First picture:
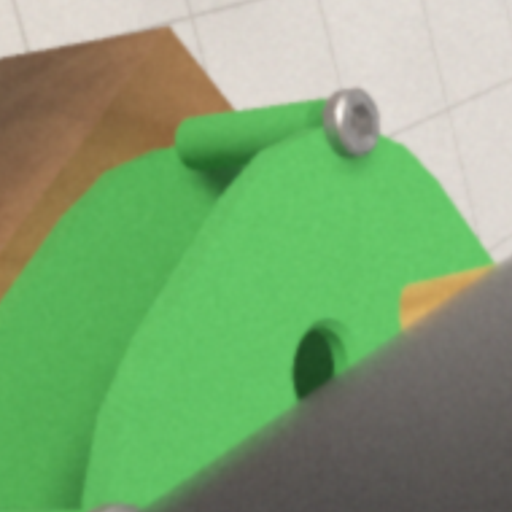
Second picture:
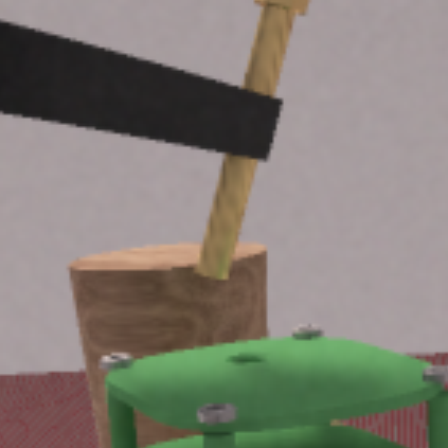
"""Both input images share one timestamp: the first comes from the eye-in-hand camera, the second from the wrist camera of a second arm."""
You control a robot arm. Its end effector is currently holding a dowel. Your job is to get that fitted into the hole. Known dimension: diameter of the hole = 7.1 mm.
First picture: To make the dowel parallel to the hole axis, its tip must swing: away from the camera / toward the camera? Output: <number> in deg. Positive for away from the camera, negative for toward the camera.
+16

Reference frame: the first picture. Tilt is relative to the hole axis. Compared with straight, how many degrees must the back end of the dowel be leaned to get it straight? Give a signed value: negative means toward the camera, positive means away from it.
-16°

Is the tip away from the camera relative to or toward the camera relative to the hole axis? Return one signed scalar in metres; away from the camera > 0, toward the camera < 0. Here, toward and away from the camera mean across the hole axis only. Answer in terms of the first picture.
-0.0083

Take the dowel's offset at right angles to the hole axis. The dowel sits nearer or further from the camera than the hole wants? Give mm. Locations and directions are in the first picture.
Nearer, 8.3 mm.

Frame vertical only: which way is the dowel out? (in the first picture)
Toward the top

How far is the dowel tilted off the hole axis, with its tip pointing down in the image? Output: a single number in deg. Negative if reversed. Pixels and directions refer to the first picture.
+10

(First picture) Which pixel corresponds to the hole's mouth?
[327, 370]

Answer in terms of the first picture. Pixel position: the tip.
[417, 327]

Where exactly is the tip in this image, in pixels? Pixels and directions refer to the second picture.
[211, 275]

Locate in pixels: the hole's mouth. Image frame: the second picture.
[247, 358]

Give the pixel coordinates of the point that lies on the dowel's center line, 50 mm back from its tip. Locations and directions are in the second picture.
[275, 21]

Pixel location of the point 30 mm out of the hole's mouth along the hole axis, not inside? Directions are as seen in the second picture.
[235, 199]

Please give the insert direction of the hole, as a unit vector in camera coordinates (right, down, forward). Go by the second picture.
[0.08, 0.97, 0.23]

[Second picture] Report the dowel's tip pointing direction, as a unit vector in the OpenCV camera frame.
[-0.24, 0.95, 0.22]

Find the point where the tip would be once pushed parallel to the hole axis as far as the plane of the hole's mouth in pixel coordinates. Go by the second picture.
[217, 353]

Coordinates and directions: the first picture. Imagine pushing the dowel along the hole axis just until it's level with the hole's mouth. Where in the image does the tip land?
[258, 334]
